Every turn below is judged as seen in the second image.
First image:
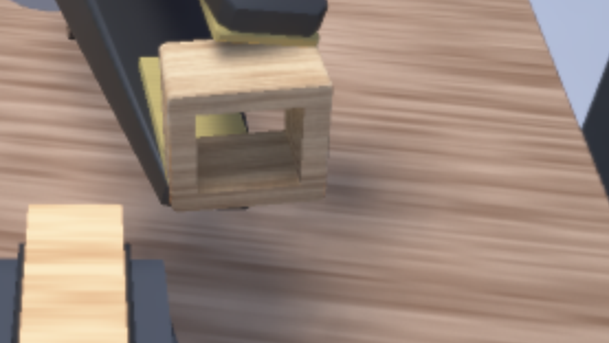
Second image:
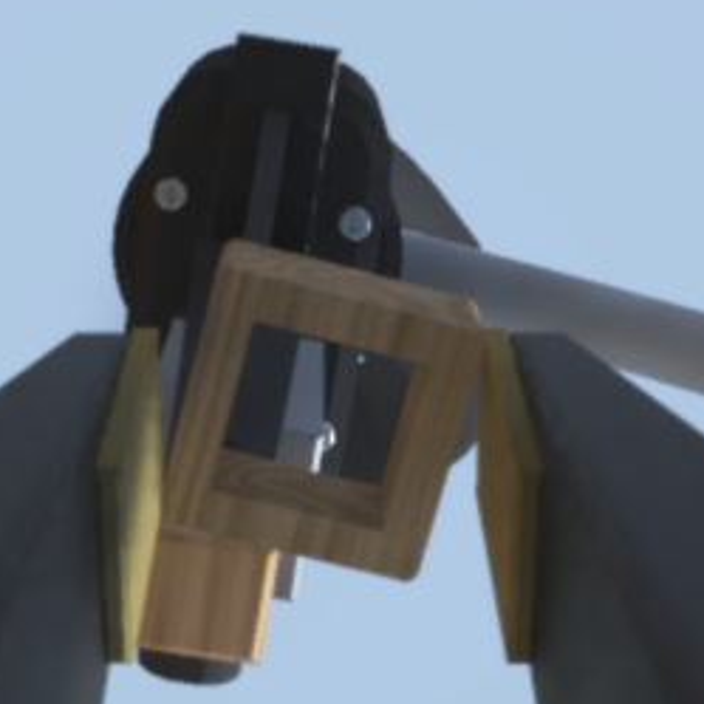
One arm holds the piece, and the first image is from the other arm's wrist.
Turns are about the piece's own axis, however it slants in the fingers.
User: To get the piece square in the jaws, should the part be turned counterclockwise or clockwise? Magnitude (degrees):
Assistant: counterclockwise, 14.6°
